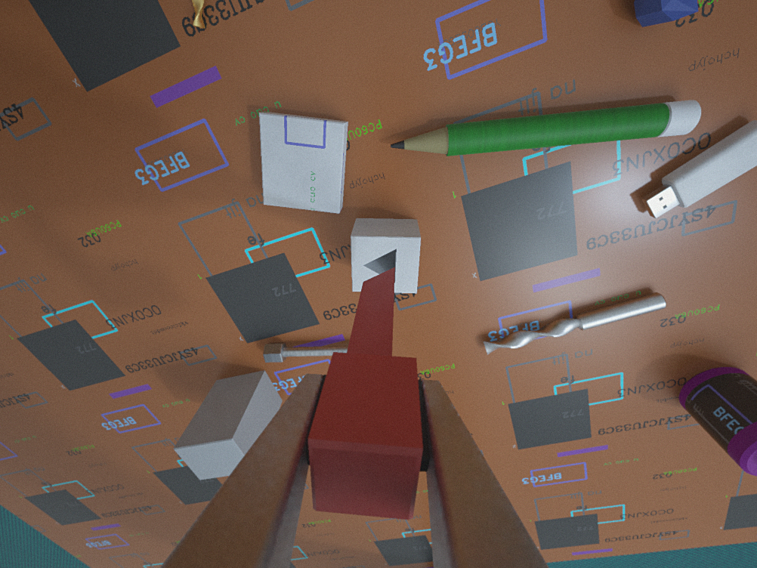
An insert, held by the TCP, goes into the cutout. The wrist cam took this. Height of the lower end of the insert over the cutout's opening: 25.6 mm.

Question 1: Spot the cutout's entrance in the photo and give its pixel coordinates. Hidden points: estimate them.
(384, 266)
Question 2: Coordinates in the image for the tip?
(383, 282)
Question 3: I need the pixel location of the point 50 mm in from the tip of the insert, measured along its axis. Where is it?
(376, 354)
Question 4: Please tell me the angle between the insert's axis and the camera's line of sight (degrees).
25 degrees
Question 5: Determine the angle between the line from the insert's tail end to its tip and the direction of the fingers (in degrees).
4 degrees
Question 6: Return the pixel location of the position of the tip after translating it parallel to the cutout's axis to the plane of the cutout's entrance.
(384, 259)
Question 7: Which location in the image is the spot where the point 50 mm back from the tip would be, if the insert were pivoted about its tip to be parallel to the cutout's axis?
(379, 360)
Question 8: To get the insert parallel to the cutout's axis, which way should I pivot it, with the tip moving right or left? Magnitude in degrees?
Left, 1 degree
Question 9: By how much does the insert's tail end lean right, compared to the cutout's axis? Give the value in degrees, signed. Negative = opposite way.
-1
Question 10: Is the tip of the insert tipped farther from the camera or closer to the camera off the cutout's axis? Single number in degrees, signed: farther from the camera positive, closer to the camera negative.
2
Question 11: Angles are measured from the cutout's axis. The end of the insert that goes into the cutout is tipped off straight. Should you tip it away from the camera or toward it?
toward
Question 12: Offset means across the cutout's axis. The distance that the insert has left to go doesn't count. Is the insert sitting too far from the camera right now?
No
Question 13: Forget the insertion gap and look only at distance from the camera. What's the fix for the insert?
Move it away from the camera.
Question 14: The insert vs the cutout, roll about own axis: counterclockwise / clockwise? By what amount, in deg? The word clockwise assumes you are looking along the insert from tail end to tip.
Clockwise, 2 degrees
